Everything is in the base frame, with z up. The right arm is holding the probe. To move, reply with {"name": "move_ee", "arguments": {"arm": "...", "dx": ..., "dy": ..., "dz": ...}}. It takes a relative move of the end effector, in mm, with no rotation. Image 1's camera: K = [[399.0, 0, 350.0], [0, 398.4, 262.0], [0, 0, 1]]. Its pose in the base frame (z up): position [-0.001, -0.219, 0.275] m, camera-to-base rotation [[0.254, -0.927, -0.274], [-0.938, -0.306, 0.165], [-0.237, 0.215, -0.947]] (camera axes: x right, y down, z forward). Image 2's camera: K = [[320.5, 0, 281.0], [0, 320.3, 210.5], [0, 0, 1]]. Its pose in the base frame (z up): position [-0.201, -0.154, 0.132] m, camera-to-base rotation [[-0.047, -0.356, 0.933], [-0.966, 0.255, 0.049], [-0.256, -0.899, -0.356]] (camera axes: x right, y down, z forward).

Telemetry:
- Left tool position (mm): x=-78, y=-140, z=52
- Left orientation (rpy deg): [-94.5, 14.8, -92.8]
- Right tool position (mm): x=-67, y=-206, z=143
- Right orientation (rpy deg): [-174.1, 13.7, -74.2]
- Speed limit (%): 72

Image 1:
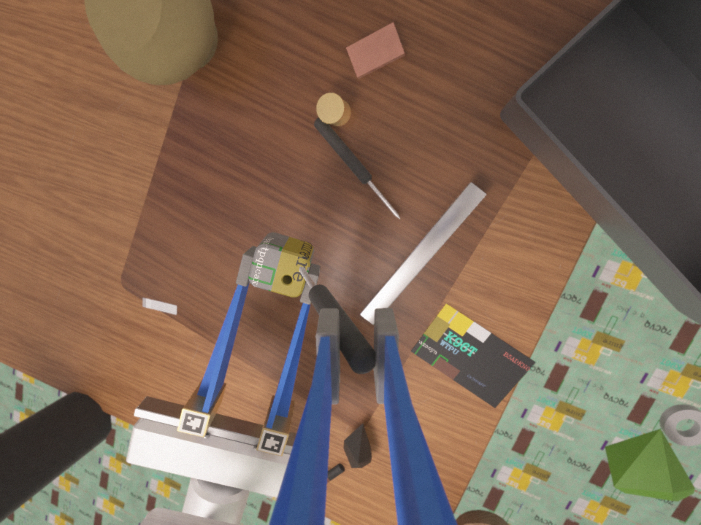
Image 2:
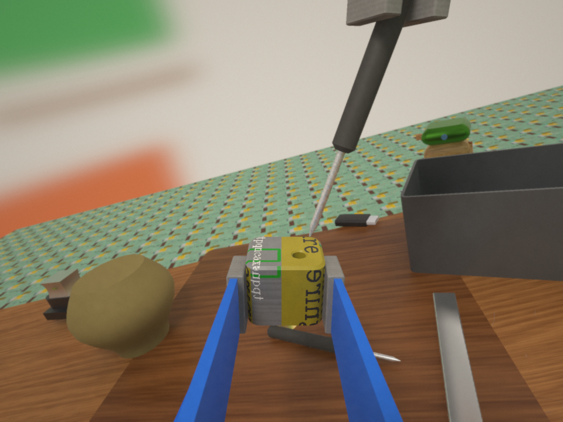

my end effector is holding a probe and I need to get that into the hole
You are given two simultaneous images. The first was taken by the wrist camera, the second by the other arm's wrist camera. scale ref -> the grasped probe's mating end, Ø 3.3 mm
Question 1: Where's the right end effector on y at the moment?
-206 mm

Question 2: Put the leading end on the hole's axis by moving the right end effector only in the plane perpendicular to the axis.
{"name": "move_ee", "arguments": {"arm": "right", "dx": -11, "dy": 6, "dz": 1}}

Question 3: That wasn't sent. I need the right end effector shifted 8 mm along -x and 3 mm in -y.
{"name": "move_ee", "arguments": {"arm": "right", "dx": -8, "dy": -3, "dz": 0}}
